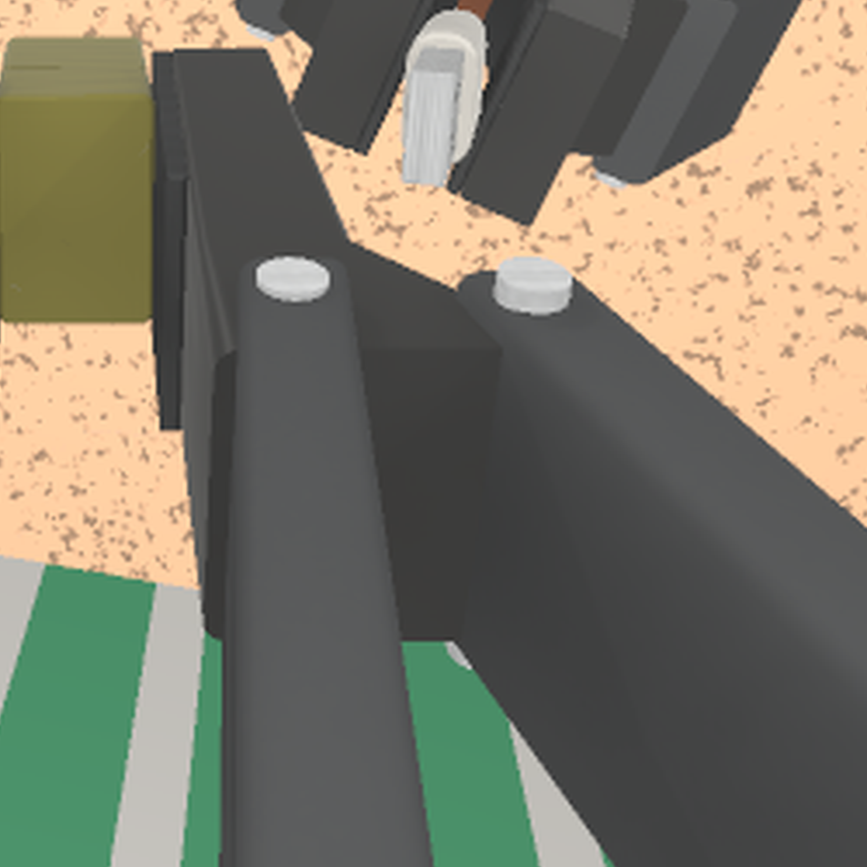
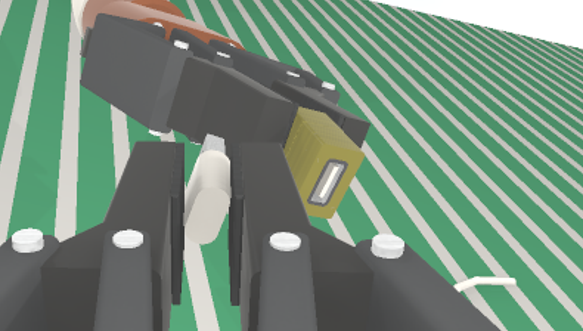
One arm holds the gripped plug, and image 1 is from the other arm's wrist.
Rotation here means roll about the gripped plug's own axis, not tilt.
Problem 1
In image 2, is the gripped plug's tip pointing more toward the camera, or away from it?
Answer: away
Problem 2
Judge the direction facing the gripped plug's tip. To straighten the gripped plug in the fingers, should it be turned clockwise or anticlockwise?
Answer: clockwise
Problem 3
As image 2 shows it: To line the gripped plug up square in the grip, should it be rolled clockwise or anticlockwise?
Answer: anticlockwise
